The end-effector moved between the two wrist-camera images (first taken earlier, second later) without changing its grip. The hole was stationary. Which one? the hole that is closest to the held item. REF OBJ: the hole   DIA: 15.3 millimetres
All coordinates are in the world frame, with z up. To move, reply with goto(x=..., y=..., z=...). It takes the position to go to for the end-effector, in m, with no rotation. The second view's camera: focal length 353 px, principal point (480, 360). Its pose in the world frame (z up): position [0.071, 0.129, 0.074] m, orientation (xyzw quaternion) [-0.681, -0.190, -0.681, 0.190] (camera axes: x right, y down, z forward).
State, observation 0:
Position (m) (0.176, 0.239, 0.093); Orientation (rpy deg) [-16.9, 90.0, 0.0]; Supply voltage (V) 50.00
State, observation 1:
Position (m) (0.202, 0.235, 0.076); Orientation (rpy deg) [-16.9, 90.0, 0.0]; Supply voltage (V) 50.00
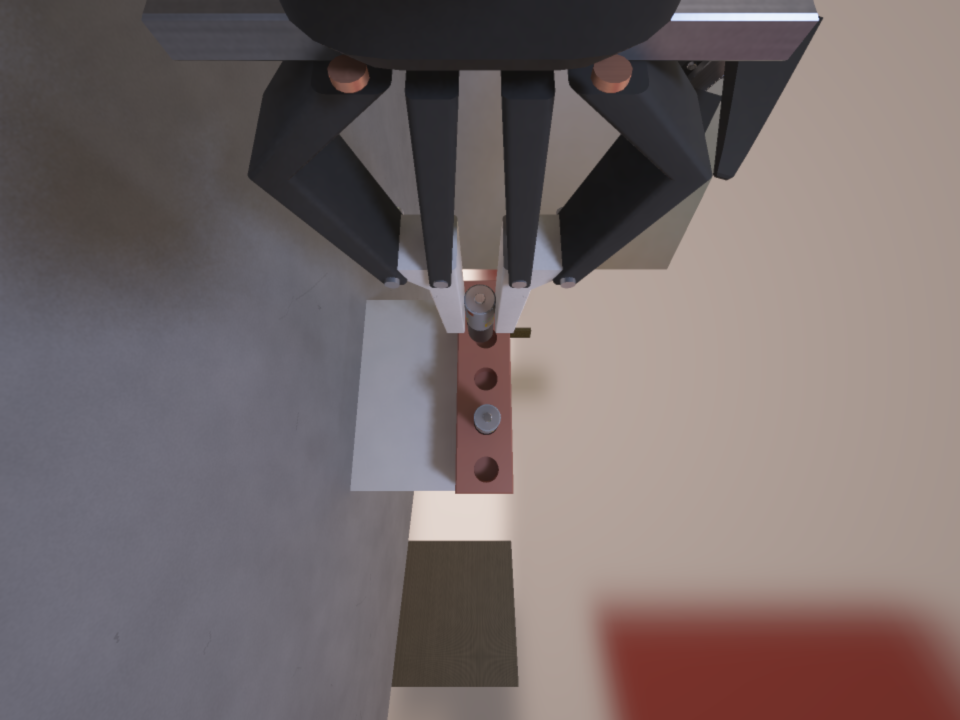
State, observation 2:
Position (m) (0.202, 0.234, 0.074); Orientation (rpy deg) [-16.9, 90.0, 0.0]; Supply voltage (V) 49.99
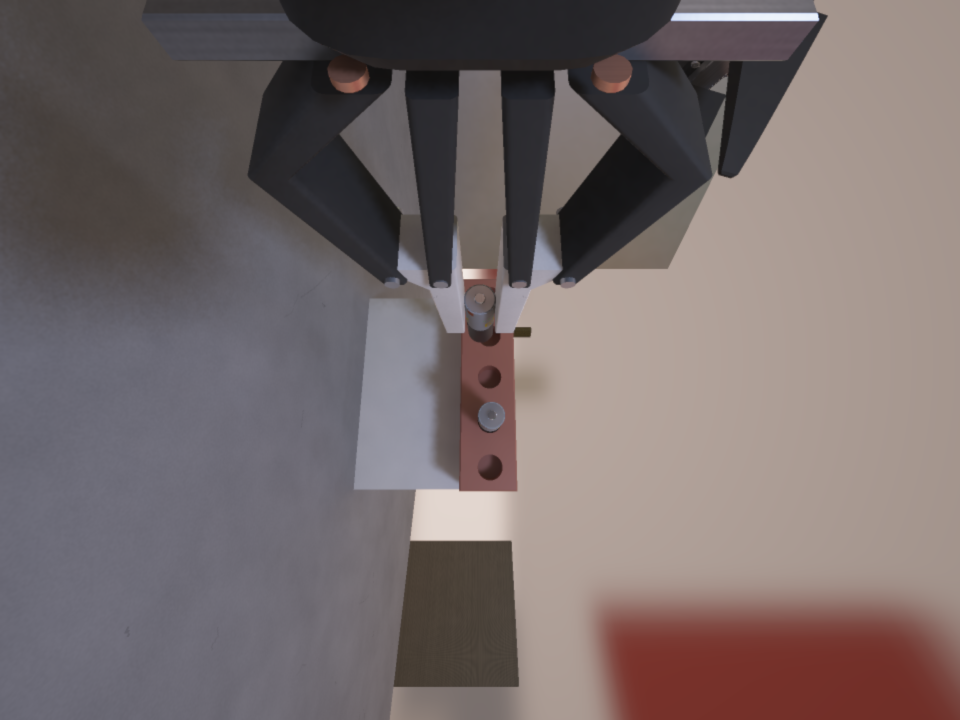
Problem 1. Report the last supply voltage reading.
49.99 V
